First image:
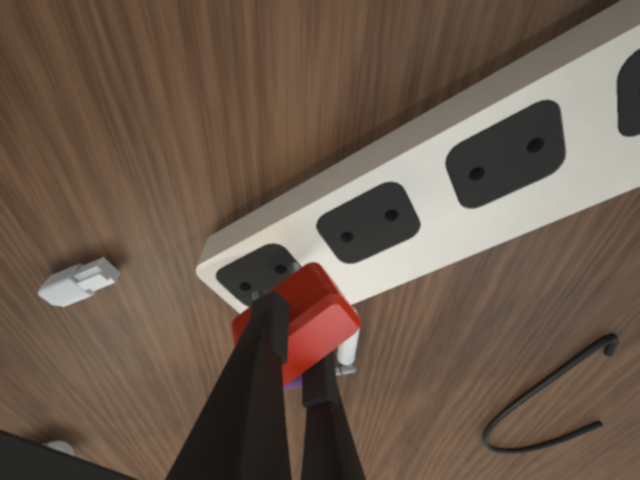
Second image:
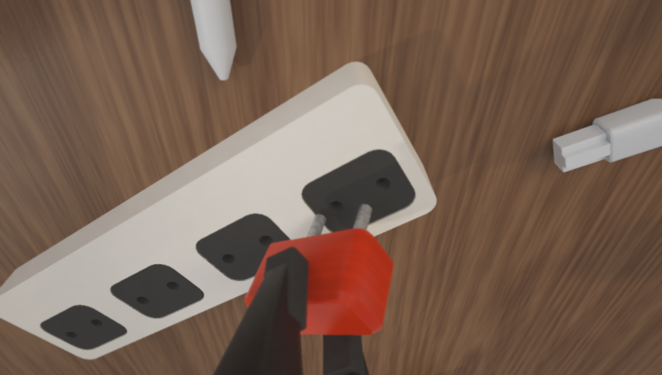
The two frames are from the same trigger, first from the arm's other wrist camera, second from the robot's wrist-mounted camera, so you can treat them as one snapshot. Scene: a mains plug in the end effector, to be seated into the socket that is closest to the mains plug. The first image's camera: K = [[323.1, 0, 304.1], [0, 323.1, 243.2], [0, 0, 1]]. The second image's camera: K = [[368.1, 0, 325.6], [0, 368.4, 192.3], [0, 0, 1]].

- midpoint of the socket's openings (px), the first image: (262, 278)
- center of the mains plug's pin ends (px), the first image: (275, 279)
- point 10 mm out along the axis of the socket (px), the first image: (260, 295)
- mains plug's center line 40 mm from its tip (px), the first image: (303, 348)
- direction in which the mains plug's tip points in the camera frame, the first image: [-0.30, -0.44, 0.85]
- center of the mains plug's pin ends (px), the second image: (342, 212)
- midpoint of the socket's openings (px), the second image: (358, 196)
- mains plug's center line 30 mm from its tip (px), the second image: (317, 287)
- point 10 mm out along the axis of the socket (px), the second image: (361, 214)
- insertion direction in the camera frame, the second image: [-0.01, -0.61, 0.79]
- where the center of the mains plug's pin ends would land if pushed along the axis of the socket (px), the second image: (341, 203)
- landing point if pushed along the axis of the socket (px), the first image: (275, 272)
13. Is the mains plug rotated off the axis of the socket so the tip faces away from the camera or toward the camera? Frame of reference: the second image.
toward
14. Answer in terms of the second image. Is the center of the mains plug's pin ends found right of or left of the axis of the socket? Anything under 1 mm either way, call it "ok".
left
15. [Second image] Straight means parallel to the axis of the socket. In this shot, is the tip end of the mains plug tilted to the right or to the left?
It's tilted to the right.
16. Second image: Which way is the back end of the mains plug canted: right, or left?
It's canted left.
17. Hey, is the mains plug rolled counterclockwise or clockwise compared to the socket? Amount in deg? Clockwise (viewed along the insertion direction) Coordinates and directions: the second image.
0 degrees
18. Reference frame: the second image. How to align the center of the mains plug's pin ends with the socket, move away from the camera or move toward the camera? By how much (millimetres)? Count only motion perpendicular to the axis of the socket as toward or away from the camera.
toward, 2.8 mm
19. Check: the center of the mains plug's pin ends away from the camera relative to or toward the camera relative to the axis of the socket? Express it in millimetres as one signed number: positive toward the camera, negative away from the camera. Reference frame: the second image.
-2.8
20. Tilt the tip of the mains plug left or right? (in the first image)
Right
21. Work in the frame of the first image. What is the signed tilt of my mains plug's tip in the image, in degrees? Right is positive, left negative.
-15°
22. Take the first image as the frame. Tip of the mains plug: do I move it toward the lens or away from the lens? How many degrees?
Toward the lens, 12°
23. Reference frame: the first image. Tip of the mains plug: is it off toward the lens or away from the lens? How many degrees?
Away from the lens, 12°
